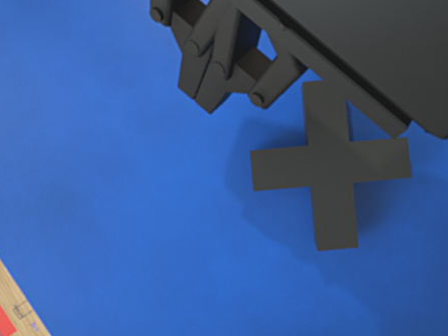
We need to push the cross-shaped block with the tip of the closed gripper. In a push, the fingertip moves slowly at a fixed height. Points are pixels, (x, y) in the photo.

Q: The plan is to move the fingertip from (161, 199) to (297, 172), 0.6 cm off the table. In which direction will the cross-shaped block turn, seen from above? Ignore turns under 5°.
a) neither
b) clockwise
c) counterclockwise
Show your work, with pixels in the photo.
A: In the photo, it goes mostly right.
The center of mass is at (328, 163).
The push's line passes through the center of mass.
Pushing right, through the center of mass, slides it with almost no turn.
Answer: a
